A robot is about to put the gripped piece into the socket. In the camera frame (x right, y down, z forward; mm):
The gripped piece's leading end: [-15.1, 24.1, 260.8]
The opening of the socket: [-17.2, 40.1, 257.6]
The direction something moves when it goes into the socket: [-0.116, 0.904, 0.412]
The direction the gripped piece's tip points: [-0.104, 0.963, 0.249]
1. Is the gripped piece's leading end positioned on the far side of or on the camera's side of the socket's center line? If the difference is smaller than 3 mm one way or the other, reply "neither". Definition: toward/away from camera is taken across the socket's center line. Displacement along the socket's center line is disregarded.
Far side
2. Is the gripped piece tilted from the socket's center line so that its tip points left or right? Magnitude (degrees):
Right, 1°
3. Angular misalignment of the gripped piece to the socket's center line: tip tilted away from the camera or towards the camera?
Towards
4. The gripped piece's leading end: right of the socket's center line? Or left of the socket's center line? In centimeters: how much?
Right, 0.06 cm
